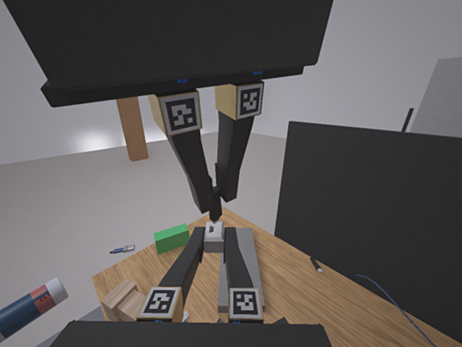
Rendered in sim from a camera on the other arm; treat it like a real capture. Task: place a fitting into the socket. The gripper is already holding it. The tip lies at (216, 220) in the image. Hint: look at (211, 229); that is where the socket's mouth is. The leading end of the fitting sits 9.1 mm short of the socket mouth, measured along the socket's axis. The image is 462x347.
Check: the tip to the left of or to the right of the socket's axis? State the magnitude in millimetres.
right, 4.3 mm

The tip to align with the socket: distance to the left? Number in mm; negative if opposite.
4.3

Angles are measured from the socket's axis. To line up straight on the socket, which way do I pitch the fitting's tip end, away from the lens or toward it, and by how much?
Toward the lens, 10.9°

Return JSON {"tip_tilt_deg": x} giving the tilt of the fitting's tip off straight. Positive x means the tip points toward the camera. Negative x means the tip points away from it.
{"tip_tilt_deg": -10.9}

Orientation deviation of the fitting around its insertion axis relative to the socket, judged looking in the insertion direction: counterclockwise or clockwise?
clockwise

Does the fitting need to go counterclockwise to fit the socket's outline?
Yes
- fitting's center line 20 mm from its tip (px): (215, 204)
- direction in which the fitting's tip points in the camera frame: [0.00, 0.79, 0.61]
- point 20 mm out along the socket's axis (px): (210, 210)
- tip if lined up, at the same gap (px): (211, 221)
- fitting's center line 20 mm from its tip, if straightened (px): (215, 201)
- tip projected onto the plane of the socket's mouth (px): (216, 229)
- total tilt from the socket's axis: 11.0°
